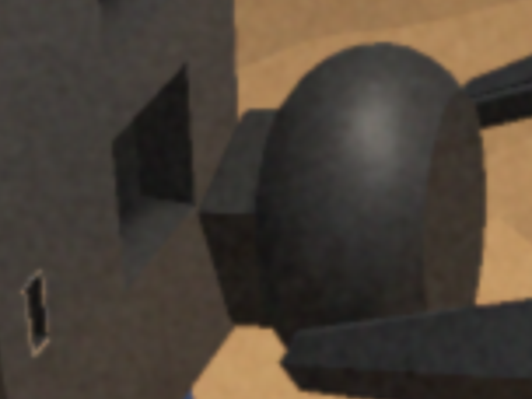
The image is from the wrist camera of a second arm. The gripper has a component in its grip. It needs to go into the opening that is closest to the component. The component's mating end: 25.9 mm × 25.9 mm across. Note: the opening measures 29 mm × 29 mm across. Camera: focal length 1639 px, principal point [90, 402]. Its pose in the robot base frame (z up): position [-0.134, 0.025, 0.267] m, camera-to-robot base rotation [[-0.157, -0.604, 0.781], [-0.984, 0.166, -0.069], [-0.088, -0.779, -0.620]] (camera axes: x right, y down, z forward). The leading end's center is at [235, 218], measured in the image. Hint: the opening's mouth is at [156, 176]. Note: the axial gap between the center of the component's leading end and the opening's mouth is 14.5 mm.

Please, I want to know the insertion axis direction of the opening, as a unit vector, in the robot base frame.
[0.59, 0.81, 0.00]
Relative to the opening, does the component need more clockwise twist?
Yes.
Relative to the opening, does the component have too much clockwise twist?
No.
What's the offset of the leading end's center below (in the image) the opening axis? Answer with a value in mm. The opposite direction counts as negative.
+4.5
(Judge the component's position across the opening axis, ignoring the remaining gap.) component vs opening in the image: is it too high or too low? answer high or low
low
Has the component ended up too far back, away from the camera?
Yes
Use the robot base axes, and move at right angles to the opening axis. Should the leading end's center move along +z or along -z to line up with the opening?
+z
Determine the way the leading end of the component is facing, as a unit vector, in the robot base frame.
[0.52, 0.84, -0.13]
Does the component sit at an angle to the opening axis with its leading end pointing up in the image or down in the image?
Down
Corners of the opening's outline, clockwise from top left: [187, 60], [195, 205], [125, 291], [111, 142]
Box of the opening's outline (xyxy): [111, 60, 195, 291]
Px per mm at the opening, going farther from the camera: 2.3
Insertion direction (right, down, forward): [-0.89, -0.22, 0.41]
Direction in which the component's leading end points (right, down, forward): [-0.90, -0.08, 0.43]
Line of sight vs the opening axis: 67°
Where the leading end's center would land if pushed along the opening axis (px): [158, 203]
